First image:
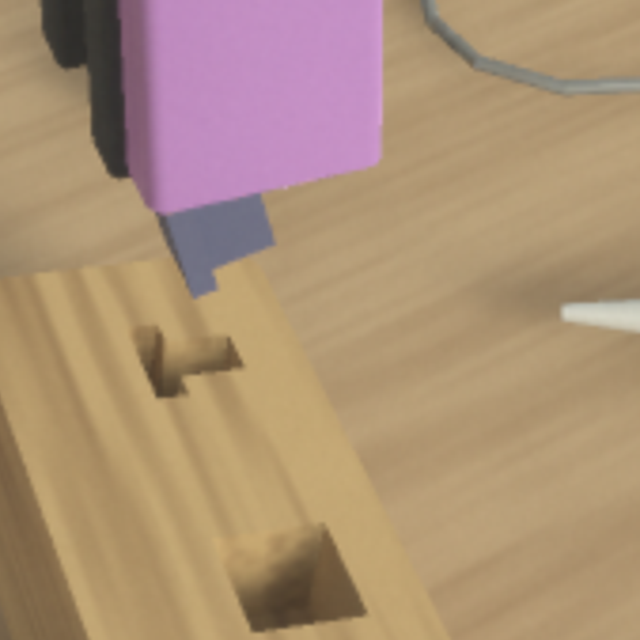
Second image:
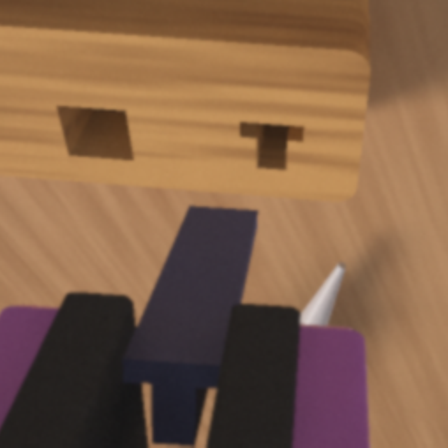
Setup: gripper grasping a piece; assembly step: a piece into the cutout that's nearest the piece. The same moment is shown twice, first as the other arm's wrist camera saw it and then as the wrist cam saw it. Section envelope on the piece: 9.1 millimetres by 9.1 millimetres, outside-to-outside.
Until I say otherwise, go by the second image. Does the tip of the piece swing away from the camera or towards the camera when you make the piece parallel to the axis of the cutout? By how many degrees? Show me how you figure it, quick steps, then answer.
If it were straight, the piece would be seen about 54° from end-on
It's seen about 34° from end-on
Its rear end leans 54 - 34 = 20° towards the camera, so its tip points away from the camera
Answer: Towards, 20°
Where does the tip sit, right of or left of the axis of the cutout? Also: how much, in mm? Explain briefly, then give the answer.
Tip at [222, 238], cutout at [271, 147]
Gap along the axis ≈ 17.8 mm
Pushed straight in, it lands at [243, 143]
Its miss has a component of 28.1 px left
Scale that way ≈ 6.35 px/mm
Offset = 28.1 / 6.35 = 4.4 mm
Answer: Left, 4.4 mm
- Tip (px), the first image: [223, 248]
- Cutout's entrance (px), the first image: [189, 357]
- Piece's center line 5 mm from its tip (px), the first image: [211, 211]
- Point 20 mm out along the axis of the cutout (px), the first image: [214, 199]
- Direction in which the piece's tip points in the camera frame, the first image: [0.28, 0.78, 0.56]
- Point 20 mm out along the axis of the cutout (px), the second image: [253, 257]
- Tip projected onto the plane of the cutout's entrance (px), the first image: [200, 389]
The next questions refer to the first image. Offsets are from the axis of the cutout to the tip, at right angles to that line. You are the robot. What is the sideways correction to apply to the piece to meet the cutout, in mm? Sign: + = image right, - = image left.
-1.5 mm
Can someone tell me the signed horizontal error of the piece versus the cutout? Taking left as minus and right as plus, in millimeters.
+1.5 mm
